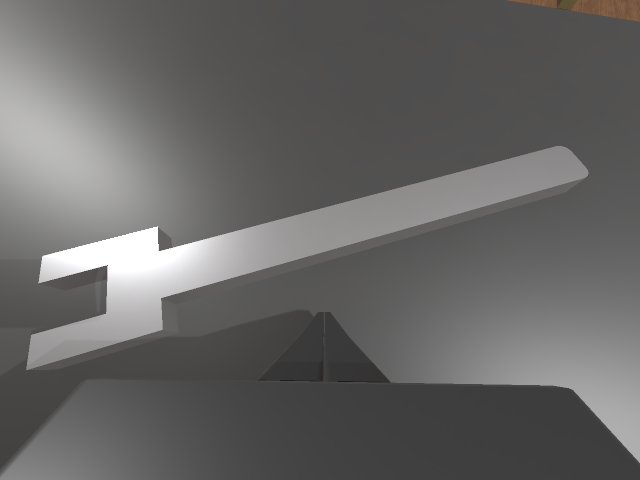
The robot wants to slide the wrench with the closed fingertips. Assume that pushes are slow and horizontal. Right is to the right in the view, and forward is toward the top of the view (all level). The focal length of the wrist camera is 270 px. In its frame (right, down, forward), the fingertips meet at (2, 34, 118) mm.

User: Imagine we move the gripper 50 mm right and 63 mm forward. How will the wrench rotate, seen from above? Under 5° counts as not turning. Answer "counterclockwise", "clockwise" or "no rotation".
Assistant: counterclockwise
